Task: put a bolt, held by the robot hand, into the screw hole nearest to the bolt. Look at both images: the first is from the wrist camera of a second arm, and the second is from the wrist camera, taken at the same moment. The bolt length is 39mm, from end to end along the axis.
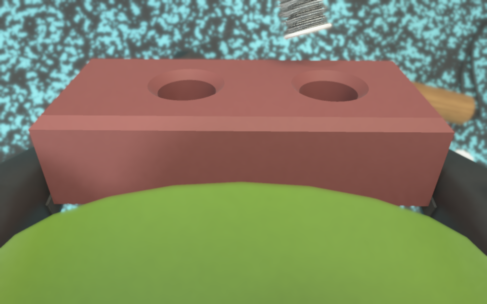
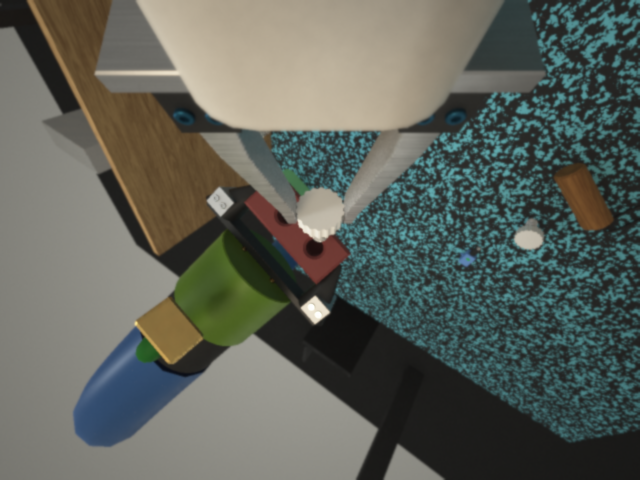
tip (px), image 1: [307, 33]
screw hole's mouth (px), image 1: [329, 84]
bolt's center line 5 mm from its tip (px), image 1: [303, 12]
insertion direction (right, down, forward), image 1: [-0.01, 0.83, 0.56]
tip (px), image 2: [320, 234]
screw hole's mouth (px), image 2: [314, 247]
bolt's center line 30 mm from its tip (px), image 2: [320, 215]
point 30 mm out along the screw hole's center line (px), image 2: [310, 251]
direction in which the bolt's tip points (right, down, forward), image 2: [0.00, 0.38, 0.93]
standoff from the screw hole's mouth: 8 mm
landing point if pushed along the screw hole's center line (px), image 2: [321, 234]
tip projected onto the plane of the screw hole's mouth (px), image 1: [304, 67]
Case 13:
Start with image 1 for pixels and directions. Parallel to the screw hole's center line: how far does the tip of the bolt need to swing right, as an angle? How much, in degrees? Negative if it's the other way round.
-19
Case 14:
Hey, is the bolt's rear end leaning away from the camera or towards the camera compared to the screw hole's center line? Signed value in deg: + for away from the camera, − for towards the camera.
+16
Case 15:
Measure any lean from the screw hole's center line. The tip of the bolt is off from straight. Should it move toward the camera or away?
away
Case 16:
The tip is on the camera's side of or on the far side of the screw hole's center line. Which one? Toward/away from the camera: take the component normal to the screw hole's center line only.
far side
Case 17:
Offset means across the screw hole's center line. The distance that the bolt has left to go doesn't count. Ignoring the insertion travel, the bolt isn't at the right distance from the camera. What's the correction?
Bring it closer to the camera.
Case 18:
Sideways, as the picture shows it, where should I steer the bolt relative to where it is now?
Further right
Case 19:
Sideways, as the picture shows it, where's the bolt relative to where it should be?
Too far left
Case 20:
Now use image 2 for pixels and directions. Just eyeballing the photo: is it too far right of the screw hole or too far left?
It's too far right.
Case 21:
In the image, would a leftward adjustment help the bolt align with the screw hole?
Yes
